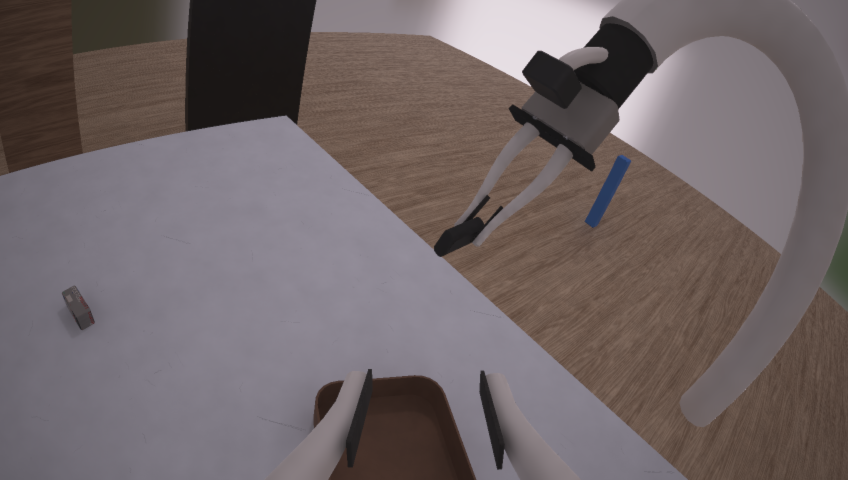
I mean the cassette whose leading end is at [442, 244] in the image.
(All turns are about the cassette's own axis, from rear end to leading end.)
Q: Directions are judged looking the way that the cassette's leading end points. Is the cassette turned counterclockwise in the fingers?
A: yes
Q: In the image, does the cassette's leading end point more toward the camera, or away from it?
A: toward
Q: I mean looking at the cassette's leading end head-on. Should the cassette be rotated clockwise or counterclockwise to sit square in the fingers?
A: counterclockwise
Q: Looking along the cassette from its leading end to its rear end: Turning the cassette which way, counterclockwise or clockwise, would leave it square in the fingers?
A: counterclockwise
